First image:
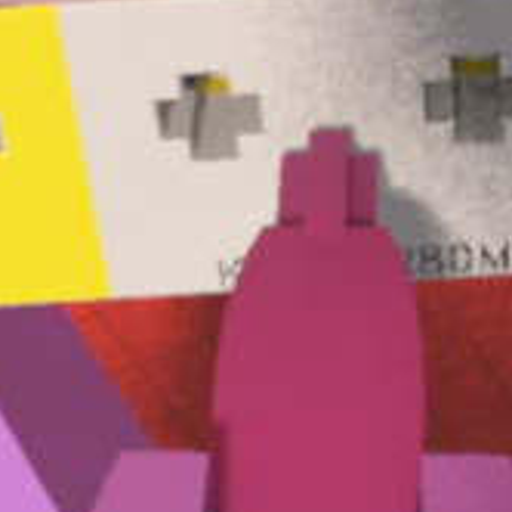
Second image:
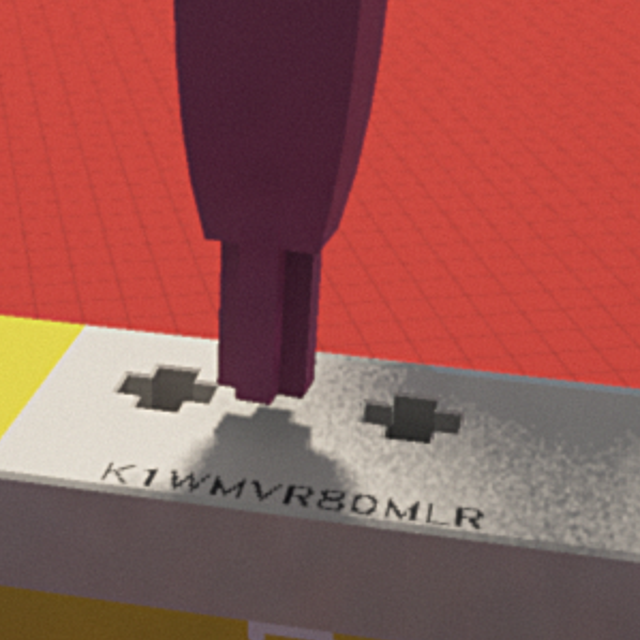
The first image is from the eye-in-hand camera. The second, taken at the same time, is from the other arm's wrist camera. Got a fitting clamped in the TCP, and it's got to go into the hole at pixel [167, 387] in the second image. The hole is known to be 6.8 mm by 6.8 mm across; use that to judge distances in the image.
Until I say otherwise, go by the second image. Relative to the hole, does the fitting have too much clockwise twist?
Yes.
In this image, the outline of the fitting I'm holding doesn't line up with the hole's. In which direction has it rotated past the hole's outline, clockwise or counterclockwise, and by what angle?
Clockwise, 5°.
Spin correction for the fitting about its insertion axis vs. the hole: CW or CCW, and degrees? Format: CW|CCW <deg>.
CCW 5
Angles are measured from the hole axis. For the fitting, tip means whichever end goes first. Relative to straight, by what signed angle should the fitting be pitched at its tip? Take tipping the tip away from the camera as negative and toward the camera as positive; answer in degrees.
-2°
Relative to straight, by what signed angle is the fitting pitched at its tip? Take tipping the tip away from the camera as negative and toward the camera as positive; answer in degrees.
+2°
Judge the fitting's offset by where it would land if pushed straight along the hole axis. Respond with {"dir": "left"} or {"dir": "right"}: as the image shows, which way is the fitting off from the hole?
{"dir": "right"}
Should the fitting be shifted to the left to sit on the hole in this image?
Yes
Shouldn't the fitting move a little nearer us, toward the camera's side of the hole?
No
